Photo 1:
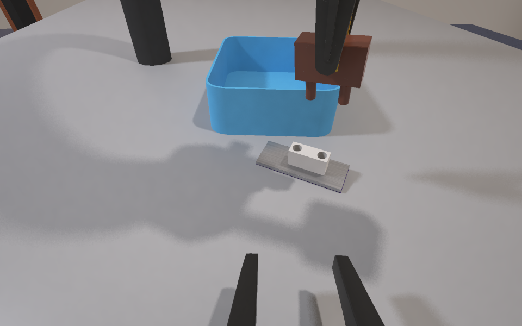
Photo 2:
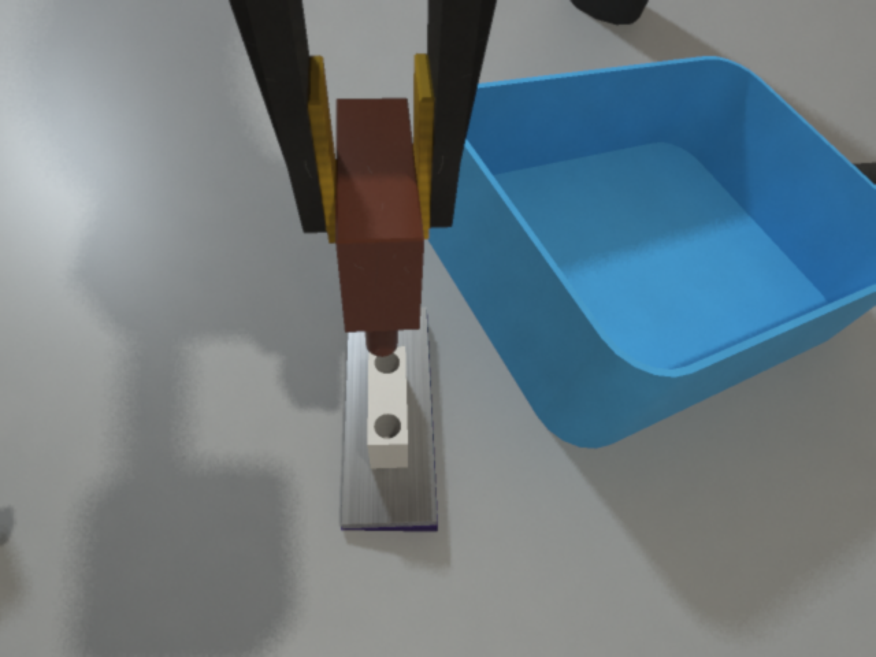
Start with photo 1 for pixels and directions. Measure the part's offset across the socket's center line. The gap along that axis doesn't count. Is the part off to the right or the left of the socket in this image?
The right
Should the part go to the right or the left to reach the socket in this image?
The left
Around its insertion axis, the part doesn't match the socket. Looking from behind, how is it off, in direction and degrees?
Counter-clockwise by 2.4°
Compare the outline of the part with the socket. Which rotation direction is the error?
Counterclockwise
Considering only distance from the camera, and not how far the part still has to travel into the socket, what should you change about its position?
Move it farther from the camera
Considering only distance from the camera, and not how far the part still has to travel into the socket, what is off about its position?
It is too close to the camera
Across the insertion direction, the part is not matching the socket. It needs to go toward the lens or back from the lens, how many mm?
Back from the lens, 1.8 mm.
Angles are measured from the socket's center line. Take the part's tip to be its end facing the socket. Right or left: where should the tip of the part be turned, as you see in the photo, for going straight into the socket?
left
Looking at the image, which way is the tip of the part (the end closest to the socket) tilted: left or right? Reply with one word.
right
